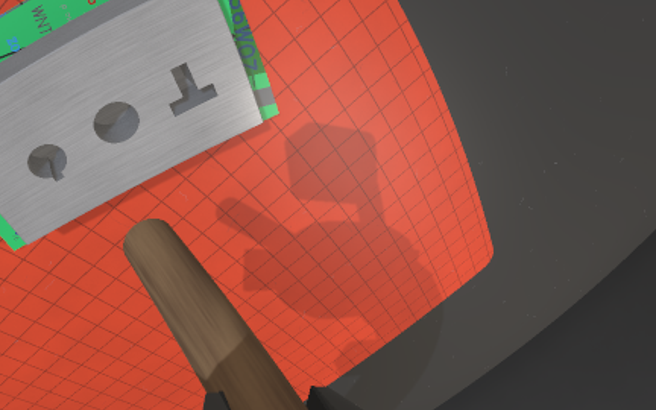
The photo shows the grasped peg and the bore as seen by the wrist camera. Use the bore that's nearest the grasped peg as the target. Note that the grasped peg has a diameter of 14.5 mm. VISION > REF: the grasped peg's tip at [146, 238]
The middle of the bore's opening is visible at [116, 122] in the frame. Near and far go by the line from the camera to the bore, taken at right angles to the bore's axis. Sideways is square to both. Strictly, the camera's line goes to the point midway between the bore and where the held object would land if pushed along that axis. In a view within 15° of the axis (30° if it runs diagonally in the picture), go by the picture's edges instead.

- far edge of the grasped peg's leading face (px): [152, 252]
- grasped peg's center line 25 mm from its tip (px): [183, 292]
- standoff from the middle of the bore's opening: 69 mm
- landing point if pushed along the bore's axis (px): [97, 127]
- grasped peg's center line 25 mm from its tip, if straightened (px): [172, 303]
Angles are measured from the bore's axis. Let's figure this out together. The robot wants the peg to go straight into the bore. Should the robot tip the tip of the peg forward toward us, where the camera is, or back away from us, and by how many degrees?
Forward toward us, 5 degrees.
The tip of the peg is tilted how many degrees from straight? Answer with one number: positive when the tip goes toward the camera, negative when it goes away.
-5°
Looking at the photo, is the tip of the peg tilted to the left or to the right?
To the left.
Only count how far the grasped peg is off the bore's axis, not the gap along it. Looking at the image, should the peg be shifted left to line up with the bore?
No
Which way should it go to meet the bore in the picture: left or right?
Right
